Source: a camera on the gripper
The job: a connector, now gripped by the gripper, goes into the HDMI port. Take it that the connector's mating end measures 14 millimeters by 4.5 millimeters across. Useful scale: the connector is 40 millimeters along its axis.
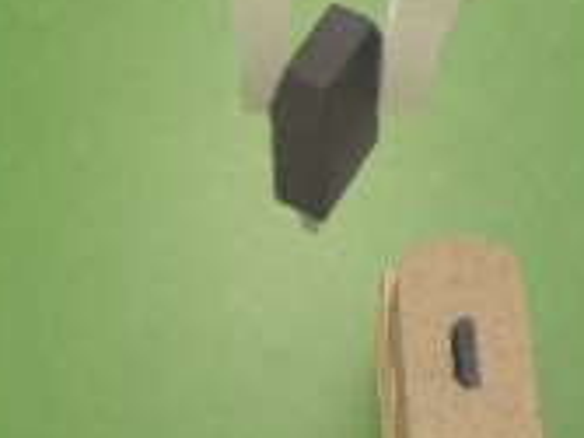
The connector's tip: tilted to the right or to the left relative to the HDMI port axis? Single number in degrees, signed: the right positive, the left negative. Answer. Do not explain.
+3

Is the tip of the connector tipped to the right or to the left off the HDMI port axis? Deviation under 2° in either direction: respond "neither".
right

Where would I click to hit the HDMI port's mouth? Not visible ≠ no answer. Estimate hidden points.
(464, 353)

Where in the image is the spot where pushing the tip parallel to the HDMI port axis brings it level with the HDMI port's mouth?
(315, 280)

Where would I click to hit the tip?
(325, 198)

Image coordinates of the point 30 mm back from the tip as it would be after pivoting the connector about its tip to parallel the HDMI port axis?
(339, 88)

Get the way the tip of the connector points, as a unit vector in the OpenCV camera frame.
[0.06, 0.48, 0.87]

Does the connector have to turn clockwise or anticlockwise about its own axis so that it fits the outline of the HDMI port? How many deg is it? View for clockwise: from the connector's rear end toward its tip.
anticlockwise, 32°

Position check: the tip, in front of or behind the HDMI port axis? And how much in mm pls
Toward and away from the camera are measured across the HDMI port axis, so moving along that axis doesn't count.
behind, 6.6 mm

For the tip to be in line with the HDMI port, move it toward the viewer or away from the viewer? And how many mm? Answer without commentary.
toward, 6.6 mm

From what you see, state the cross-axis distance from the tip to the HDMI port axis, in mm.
30.5 mm
